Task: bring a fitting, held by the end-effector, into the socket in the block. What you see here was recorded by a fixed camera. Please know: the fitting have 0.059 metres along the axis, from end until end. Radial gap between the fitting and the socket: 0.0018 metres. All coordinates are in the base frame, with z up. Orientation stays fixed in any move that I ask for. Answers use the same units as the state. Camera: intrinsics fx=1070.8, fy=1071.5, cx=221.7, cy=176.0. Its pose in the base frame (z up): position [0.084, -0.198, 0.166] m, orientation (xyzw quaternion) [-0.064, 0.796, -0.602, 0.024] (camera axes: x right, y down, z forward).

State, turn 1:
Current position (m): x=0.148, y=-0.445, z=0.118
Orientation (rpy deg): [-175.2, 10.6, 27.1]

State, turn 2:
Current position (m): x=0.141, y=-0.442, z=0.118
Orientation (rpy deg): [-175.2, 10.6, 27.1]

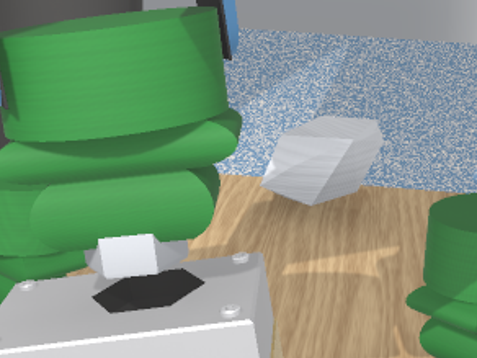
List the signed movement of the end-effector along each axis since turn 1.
x=-0.007, y=0.003, z=0.000
